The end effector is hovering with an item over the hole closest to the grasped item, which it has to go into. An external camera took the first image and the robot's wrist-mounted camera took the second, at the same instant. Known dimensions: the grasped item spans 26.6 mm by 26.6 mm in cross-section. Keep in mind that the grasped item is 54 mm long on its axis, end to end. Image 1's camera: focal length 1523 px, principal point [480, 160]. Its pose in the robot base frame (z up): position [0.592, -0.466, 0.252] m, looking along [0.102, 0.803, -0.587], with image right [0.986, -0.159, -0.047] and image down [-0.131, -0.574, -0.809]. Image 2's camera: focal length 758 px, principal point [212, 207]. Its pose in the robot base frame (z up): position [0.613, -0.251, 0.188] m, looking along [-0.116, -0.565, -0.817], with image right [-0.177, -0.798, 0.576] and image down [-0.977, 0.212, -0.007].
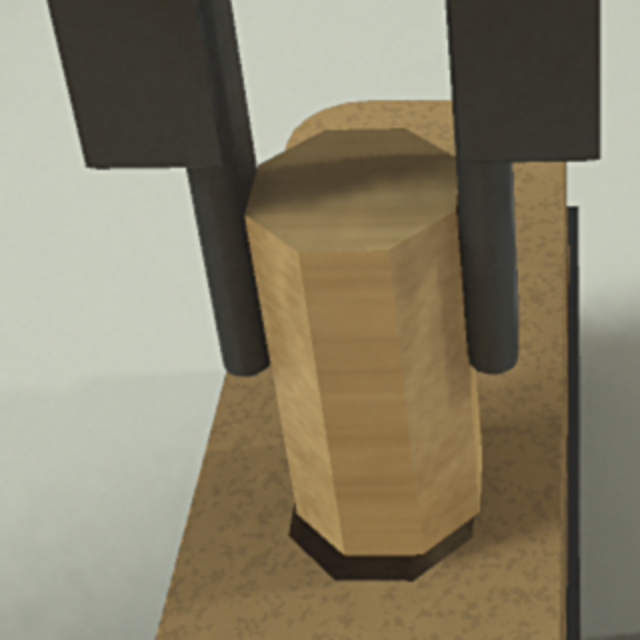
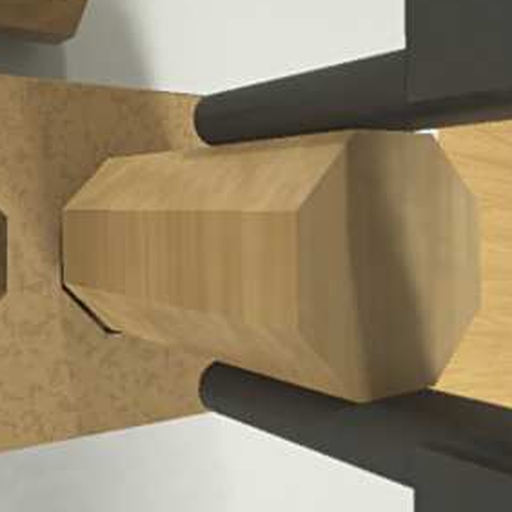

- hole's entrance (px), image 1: [383, 507]
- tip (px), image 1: [391, 484]
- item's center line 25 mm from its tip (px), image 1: [375, 358]
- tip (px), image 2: [140, 242]
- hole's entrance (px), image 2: [137, 249]
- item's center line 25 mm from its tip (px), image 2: [230, 249]
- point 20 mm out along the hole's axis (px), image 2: [205, 254]
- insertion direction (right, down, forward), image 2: [-0.58, 0.01, 0.82]
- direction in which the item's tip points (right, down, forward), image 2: [-0.56, 0.00, 0.83]
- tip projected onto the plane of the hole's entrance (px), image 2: [129, 241]
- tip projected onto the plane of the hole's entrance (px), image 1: [393, 500]
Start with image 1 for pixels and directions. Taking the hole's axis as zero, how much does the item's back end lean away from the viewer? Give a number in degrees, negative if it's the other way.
+1
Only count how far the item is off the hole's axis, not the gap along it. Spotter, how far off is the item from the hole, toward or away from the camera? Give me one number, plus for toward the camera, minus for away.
-1 mm
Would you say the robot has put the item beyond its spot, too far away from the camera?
Yes
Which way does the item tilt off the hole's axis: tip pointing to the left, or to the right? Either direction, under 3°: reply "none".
none
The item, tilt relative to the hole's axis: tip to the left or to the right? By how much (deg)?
0°
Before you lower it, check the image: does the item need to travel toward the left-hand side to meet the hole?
Yes
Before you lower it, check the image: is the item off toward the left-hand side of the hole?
No
